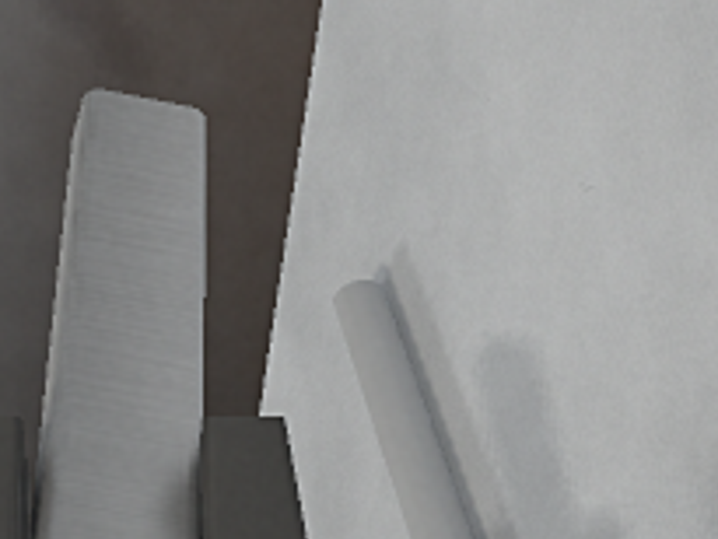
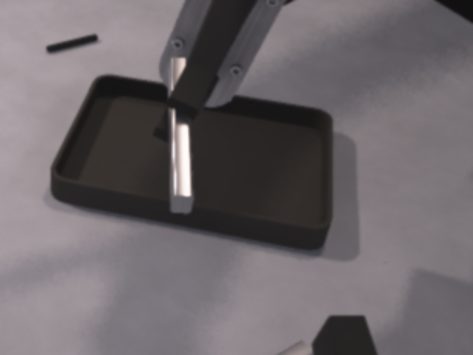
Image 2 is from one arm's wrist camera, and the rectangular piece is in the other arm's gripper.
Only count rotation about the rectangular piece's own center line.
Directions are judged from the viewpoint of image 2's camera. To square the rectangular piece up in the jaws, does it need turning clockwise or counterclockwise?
Clockwise

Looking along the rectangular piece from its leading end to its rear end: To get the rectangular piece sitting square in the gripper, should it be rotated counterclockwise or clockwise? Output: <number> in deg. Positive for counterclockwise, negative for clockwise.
-12

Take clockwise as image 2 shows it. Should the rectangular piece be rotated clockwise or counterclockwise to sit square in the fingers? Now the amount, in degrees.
12° clockwise

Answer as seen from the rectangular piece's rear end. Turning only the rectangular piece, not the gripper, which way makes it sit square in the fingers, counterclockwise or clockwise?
Counterclockwise
